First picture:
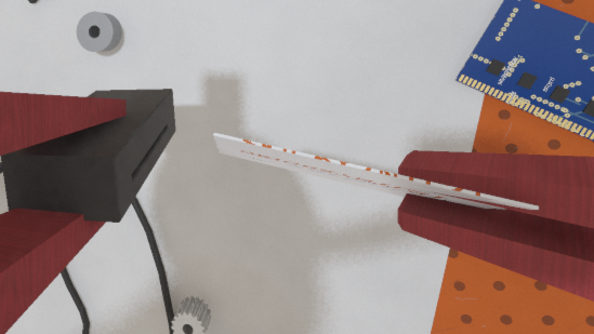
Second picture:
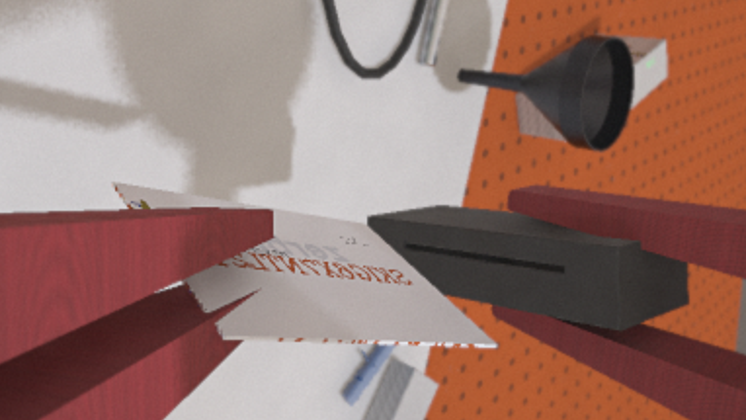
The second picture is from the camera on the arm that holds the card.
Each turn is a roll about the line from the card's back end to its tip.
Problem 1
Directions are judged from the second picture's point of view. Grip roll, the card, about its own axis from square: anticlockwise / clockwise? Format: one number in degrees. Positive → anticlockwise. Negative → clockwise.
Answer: -28
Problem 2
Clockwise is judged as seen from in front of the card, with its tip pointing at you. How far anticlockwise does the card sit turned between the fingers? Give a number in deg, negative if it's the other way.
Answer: +28
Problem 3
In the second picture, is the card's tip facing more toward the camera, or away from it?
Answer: Away
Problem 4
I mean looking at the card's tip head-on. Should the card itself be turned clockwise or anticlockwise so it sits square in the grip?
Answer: Clockwise
